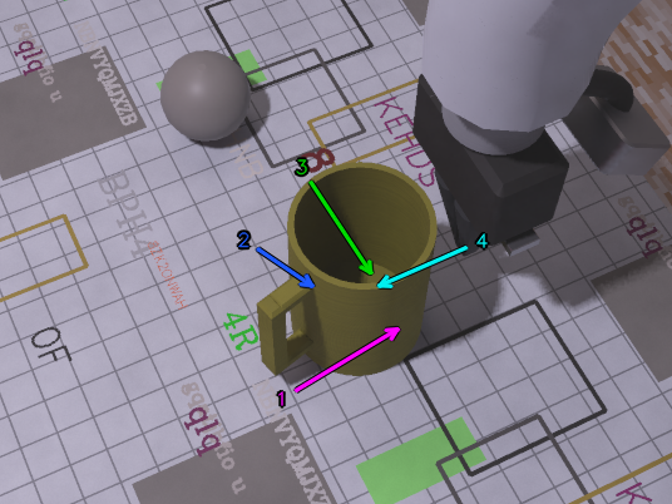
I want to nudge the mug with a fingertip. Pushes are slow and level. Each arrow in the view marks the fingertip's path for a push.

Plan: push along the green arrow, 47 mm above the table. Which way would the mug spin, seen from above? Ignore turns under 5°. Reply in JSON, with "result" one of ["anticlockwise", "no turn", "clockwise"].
{"result": "clockwise"}

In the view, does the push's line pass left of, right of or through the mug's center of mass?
Right of it

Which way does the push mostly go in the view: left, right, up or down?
down
